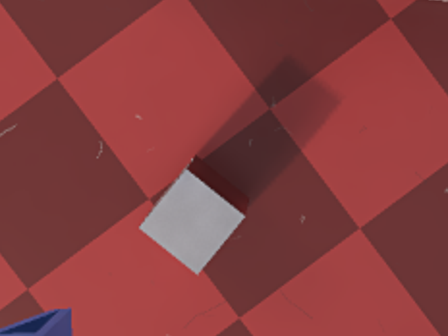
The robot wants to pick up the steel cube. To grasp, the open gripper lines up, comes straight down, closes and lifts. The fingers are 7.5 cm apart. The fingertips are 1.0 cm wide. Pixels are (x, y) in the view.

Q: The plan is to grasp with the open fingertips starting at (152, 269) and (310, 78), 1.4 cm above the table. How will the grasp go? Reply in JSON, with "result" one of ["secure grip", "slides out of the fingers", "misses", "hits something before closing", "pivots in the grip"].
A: {"result": "secure grip"}
